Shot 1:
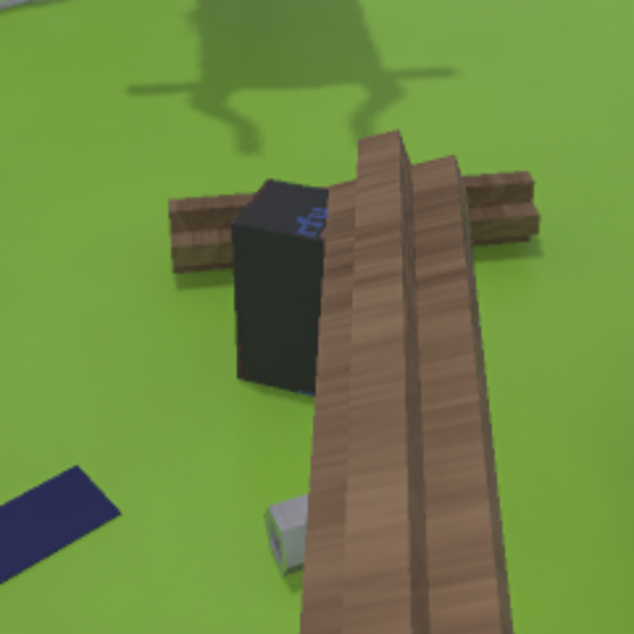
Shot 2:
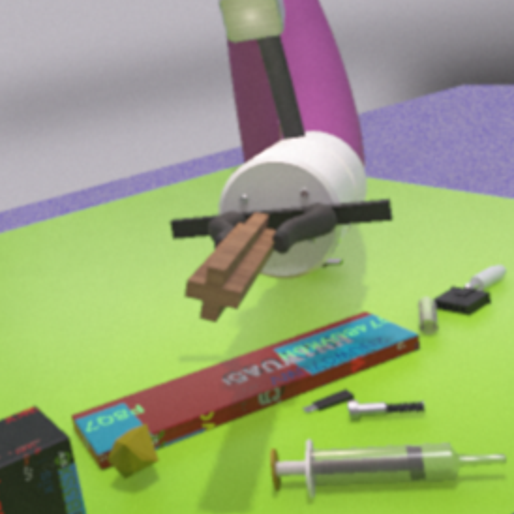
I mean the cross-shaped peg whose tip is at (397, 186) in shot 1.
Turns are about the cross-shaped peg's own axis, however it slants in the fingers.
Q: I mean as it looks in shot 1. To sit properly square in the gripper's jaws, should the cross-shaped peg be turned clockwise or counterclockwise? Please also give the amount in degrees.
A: clockwise, 18°
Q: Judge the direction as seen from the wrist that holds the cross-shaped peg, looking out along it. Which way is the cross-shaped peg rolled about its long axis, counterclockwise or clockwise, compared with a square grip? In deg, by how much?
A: counterclockwise, 18°
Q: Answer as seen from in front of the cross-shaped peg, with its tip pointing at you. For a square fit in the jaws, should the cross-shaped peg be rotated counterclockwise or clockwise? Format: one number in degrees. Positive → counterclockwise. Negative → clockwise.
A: 18
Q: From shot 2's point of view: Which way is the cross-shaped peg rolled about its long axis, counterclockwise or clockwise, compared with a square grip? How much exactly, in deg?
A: clockwise, 18°
